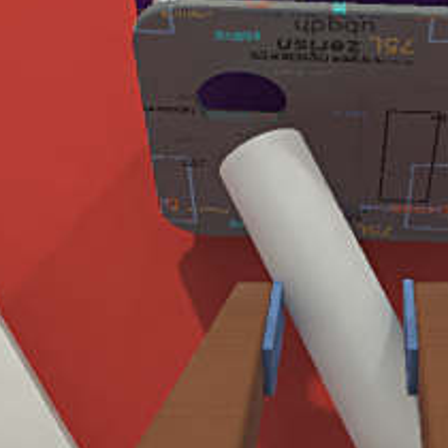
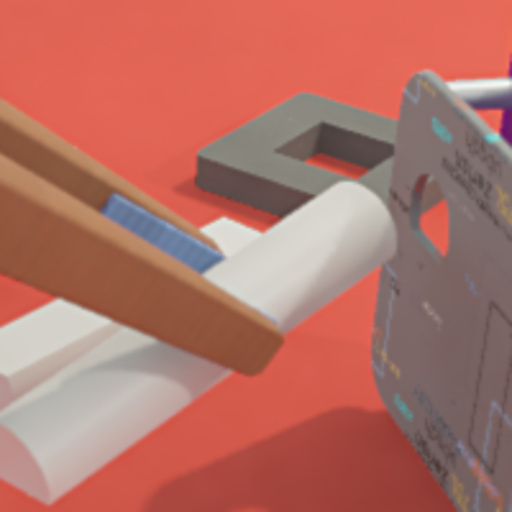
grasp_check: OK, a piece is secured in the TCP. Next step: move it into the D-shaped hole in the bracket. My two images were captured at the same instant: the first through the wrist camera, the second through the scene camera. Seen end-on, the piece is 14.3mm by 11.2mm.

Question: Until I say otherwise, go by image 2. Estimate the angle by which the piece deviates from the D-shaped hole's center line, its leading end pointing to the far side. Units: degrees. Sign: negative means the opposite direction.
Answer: 19
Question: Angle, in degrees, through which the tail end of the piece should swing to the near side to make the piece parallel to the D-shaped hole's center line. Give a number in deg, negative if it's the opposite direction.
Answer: -19
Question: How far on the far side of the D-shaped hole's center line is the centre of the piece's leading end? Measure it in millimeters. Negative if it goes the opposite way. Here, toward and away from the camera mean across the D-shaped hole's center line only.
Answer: -5
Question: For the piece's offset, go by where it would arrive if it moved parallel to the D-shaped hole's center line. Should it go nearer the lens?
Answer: No
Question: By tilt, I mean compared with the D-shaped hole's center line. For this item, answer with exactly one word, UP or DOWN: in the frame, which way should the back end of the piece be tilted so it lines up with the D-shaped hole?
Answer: UP
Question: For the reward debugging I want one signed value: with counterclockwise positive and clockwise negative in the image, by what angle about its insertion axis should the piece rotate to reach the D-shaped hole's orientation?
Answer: -3°
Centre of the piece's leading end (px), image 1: (260, 155)
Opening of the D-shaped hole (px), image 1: (241, 102)
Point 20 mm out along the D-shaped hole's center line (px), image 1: (234, 199)
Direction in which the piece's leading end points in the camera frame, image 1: [-0.45, -0.85, 0.27]
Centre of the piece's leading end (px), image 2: (362, 223)
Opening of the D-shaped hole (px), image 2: (428, 221)
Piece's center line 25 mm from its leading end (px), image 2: (249, 302)
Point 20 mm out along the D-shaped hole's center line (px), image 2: (310, 231)
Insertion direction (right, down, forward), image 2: [0.95, -0.10, 0.29]
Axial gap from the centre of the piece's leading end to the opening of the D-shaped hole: 13 mm
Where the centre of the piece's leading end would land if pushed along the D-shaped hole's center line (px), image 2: (440, 216)
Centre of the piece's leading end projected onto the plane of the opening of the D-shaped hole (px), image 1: (264, 92)
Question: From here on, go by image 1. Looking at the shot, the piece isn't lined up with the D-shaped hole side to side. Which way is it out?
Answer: Right
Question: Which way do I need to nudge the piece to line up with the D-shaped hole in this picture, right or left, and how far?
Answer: Left, 4 mm
